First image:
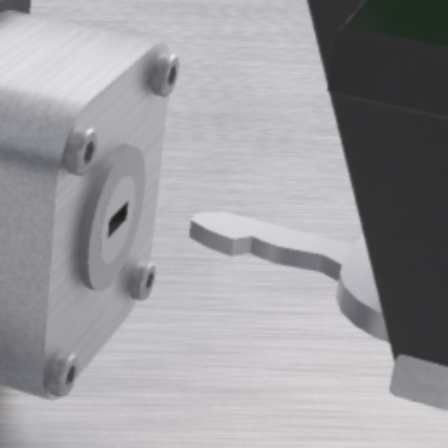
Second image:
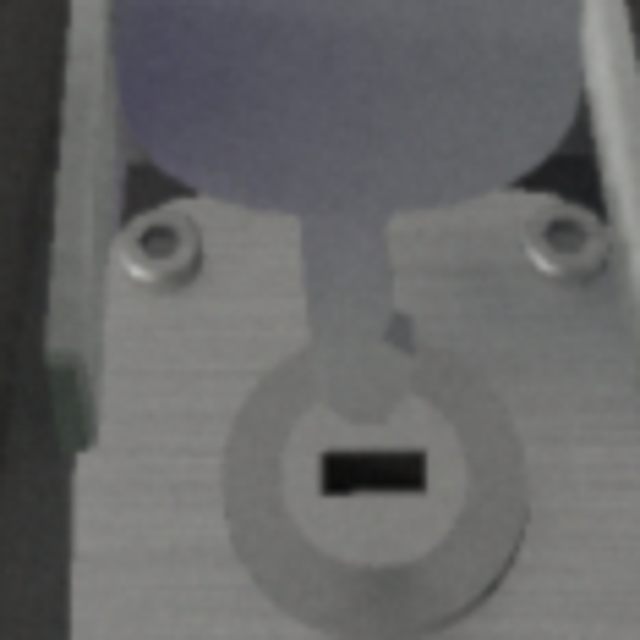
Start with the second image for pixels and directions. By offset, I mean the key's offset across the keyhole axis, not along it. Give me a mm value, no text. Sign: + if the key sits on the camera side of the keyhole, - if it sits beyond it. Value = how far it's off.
2.1

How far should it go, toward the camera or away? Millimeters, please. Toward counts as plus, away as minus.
-2.1 mm

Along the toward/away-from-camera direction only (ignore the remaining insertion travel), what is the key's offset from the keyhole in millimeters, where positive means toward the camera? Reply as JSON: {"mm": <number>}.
{"mm": 2.1}
